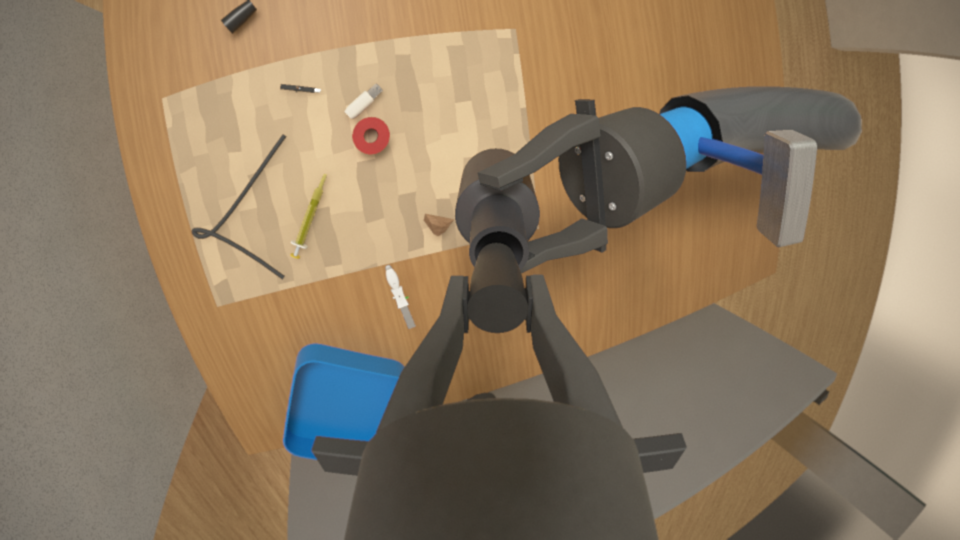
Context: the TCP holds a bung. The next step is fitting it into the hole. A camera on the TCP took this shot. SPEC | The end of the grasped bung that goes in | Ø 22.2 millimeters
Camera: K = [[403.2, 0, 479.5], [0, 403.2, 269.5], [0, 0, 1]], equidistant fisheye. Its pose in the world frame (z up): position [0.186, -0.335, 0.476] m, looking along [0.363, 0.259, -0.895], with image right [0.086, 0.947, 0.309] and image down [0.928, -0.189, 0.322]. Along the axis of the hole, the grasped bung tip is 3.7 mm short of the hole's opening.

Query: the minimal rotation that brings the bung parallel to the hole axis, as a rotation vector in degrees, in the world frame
[0, 0, 0]
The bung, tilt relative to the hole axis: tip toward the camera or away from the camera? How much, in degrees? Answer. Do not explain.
0.0°
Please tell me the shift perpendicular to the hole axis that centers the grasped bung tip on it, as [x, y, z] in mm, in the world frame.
[-1.1, 1.3, 0.7]
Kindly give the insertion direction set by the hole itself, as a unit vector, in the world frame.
[-0.18, 0.34, -0.92]
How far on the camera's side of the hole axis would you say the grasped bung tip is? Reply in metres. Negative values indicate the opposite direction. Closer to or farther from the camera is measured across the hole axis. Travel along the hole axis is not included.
-0.0012
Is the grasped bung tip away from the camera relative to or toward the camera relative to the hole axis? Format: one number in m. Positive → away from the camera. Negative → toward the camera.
0.0012
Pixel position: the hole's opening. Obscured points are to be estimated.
[499, 253]
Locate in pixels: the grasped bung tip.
[496, 259]
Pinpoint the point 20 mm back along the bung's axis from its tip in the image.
[496, 283]
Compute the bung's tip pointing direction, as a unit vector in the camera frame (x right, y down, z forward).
[0.02, -0.53, 0.85]
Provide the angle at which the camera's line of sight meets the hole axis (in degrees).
29.4°
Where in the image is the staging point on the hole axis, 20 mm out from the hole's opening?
[499, 276]
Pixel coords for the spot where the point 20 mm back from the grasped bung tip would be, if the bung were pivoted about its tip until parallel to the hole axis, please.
[496, 283]
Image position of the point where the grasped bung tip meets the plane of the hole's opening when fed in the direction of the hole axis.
[496, 255]
